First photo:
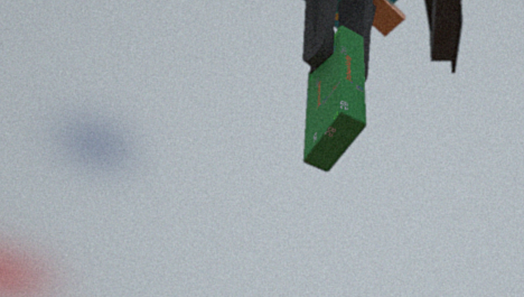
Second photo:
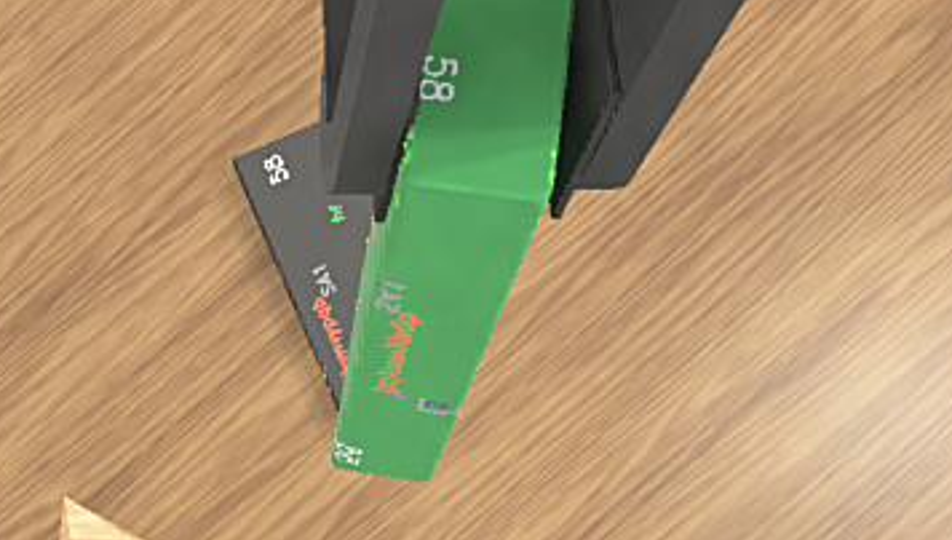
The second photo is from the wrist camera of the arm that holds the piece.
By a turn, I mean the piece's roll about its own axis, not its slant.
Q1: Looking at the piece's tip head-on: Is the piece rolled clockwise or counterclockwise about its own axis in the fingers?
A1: Counterclockwise

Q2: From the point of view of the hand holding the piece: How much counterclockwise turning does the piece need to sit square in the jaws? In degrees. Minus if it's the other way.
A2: 12

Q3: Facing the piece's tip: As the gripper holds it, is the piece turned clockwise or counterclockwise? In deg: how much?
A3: Counterclockwise, 12°
